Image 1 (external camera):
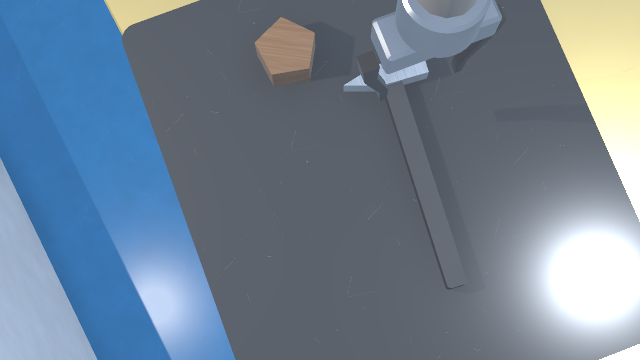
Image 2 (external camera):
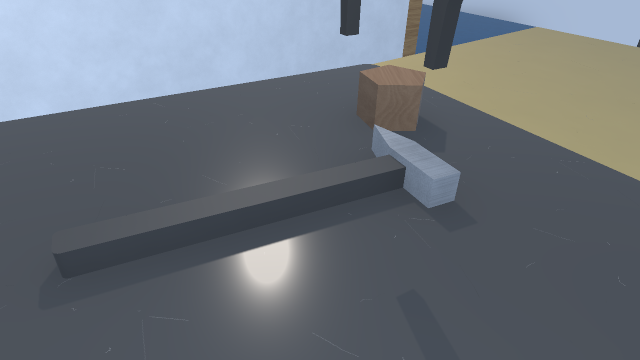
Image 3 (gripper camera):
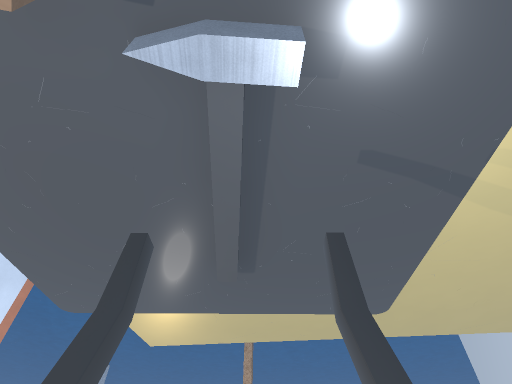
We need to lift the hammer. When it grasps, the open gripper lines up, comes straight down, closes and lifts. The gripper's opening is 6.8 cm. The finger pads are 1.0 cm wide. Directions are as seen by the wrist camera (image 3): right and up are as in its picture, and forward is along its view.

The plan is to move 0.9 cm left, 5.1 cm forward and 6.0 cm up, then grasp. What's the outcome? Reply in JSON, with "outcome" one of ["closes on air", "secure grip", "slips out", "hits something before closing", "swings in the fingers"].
{"outcome": "closes on air"}

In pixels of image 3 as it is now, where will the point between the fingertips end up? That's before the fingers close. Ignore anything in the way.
[227, 118]

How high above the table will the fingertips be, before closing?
2.2 cm

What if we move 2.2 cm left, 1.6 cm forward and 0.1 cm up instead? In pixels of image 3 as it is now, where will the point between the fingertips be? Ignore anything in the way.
[190, 232]

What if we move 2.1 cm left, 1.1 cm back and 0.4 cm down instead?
[176, 256]
